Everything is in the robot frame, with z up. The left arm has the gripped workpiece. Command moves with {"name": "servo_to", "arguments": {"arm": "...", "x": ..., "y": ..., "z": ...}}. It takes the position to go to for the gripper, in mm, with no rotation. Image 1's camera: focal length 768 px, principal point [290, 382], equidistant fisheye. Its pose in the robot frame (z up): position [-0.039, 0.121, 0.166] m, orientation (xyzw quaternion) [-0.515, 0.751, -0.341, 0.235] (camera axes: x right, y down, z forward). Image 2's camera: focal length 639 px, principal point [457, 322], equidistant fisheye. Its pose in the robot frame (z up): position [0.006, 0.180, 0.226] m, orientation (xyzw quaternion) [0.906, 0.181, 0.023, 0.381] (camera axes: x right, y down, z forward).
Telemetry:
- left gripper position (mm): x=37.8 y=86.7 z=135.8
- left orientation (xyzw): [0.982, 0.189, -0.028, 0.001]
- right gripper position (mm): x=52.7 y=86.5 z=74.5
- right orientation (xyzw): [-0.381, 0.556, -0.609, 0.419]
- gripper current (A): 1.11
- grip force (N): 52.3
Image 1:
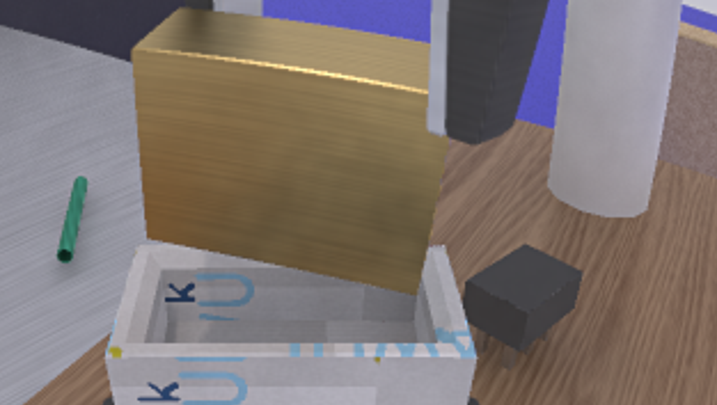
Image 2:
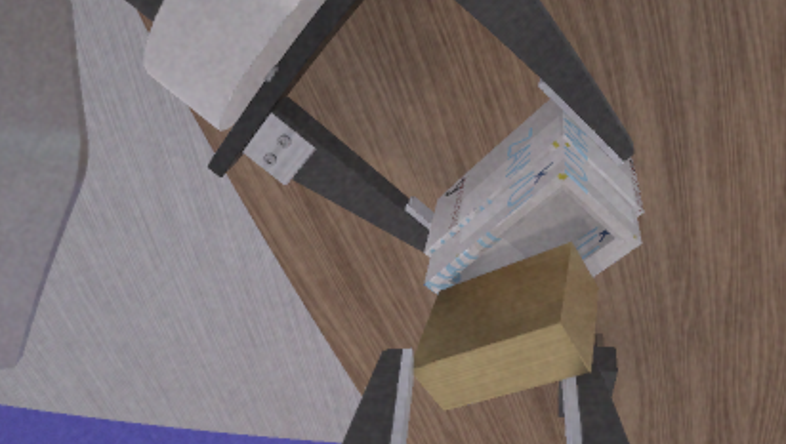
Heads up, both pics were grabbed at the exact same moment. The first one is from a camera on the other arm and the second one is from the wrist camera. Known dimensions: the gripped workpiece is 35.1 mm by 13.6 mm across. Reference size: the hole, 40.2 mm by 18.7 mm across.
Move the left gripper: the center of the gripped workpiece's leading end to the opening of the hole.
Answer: {"name": "servo_to", "arguments": {"arm": "left", "x": 41.3, "y": 85.6, "z": 124.2}}
